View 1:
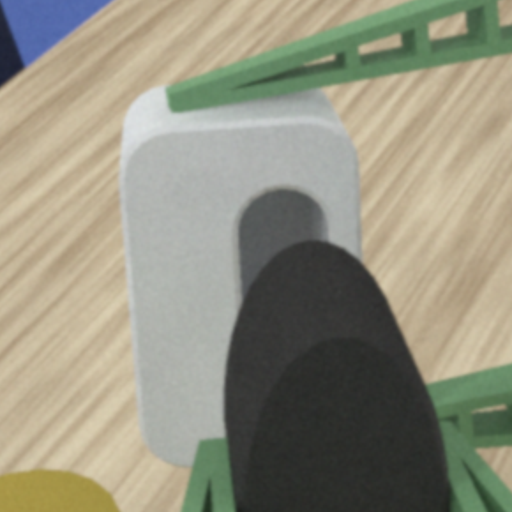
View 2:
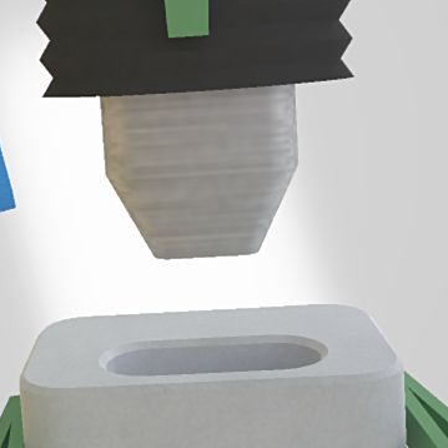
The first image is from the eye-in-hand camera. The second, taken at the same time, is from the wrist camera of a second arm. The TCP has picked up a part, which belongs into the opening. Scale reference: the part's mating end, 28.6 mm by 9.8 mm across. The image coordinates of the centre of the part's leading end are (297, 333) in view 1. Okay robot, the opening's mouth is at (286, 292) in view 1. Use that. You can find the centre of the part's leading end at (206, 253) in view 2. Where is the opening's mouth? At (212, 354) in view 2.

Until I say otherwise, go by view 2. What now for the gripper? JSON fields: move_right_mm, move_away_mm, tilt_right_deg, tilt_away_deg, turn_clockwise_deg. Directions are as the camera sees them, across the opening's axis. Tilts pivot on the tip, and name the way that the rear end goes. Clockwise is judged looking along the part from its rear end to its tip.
{"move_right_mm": 0.0, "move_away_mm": 0.0, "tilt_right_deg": 0, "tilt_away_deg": 0, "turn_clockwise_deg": 0}
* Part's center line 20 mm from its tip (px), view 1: (313, 396)
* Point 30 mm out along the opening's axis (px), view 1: (308, 377)
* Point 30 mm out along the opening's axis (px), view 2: (200, 157)
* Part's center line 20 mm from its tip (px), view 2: (198, 120)
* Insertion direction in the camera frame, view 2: [0.07, 0.99, 0.12]
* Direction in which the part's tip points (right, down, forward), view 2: [0.07, 0.99, 0.12]
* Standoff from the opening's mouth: 15.6 mm
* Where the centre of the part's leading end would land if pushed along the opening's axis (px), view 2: (212, 354)
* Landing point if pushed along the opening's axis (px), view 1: (286, 292)
